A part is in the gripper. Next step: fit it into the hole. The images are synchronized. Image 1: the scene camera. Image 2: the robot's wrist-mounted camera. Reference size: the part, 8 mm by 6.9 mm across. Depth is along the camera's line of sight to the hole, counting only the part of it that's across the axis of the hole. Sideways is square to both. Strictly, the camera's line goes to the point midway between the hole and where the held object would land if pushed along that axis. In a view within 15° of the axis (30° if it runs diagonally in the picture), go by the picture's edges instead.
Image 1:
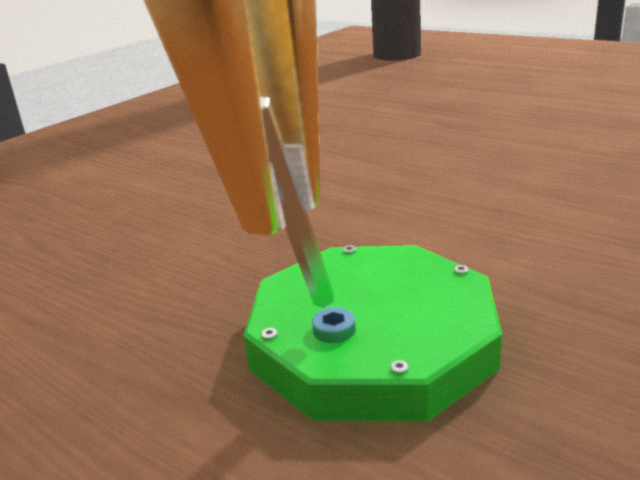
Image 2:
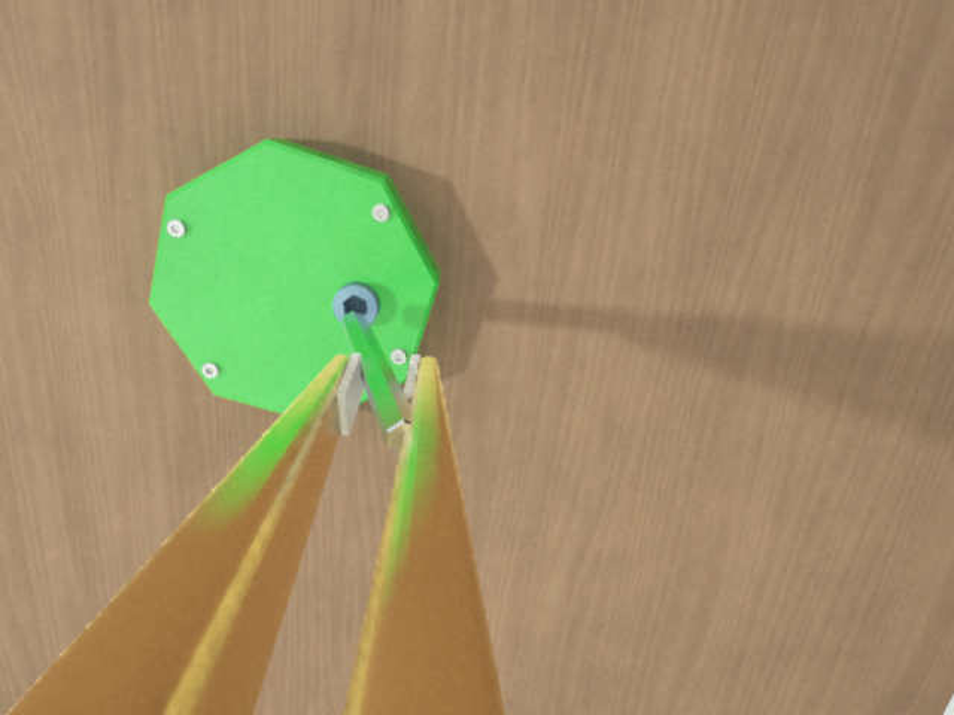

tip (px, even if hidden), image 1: (324, 300)
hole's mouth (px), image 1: (333, 318)
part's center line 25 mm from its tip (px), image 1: (305, 245)
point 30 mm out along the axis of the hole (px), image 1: (327, 239)
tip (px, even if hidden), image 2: (353, 322)
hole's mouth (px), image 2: (355, 307)
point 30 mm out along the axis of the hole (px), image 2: (336, 338)
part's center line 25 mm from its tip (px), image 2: (365, 350)
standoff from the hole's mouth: 6.9 mm
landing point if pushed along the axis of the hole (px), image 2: (357, 315)
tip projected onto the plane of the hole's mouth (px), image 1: (325, 317)

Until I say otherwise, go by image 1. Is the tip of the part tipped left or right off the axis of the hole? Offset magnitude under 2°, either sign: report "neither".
right

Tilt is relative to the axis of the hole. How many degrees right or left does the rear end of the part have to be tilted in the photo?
10° right.

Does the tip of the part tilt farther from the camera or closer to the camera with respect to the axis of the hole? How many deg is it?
14° farther

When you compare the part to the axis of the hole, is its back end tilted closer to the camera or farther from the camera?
closer

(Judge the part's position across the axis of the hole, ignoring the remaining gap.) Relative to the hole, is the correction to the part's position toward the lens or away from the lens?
Toward the lens

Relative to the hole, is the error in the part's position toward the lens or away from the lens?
Away from the lens

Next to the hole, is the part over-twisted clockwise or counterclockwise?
clockwise

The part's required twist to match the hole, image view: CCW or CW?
CCW
